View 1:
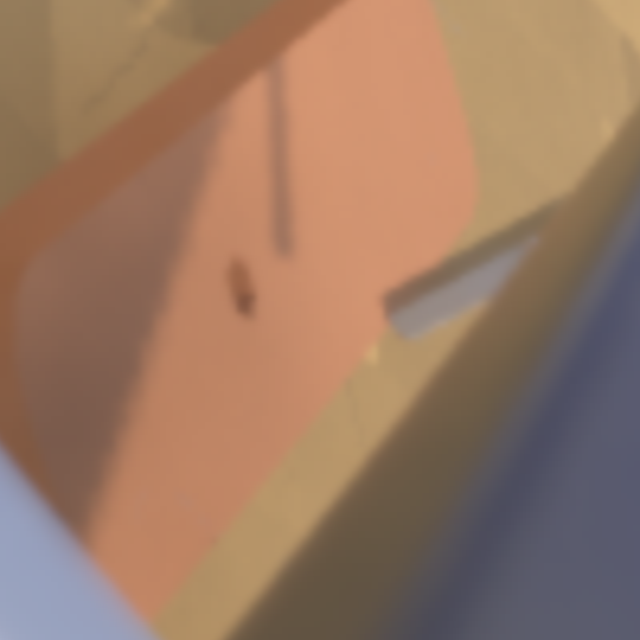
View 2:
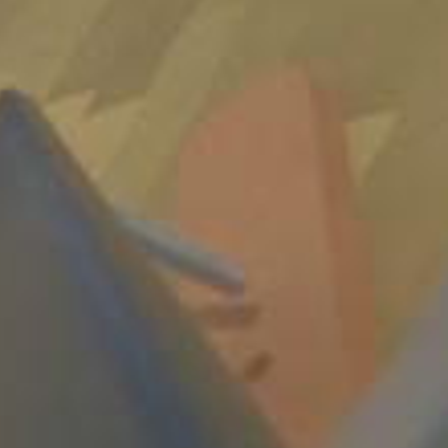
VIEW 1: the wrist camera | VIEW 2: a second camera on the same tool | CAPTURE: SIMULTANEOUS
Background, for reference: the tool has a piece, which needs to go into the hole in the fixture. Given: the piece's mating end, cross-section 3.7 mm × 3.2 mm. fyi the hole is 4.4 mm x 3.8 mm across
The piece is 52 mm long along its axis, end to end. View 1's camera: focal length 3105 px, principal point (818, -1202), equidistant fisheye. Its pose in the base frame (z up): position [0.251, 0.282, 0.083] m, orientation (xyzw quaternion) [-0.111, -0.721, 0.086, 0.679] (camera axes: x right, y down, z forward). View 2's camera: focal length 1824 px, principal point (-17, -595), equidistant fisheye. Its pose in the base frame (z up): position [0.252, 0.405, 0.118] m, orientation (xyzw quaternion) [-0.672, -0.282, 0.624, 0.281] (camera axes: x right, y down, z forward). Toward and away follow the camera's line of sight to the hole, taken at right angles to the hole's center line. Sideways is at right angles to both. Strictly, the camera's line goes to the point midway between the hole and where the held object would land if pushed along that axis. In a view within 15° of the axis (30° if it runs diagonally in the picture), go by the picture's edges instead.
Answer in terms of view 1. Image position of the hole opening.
(241, 286)

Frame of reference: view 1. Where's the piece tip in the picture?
(395, 318)

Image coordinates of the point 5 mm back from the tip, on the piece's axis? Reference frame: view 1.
(463, 282)

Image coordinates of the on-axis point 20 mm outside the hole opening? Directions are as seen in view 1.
(556, 229)

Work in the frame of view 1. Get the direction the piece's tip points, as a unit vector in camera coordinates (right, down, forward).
[-0.84, 0.55, 0.00]

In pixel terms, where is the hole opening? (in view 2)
(255, 368)

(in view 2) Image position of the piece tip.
(241, 285)

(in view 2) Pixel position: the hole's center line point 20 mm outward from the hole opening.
(129, 257)

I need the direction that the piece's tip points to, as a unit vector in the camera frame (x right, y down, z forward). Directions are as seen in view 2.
[0.87, 0.50, 0.00]

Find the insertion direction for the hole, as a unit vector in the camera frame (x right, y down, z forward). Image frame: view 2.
[0.68, 0.73, 0.06]

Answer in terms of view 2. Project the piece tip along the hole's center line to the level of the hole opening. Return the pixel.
(288, 326)

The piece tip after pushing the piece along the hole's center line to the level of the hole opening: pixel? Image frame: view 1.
(278, 338)

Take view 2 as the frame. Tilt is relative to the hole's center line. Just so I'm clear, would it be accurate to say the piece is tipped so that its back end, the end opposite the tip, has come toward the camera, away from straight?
No

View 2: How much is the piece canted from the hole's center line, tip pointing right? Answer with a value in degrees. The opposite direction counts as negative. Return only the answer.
16

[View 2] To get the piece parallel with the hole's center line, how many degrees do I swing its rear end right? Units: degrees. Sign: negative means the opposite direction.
16

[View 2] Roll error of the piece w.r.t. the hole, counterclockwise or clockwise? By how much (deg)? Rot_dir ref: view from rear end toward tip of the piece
Hard to tell from this view: somewhere between 1° clockwise and 36° counterclockwise. I'd look again from closer, or from another side.

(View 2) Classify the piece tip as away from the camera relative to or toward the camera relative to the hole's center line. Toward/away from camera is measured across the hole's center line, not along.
Away

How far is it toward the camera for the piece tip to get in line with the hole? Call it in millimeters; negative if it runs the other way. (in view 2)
1
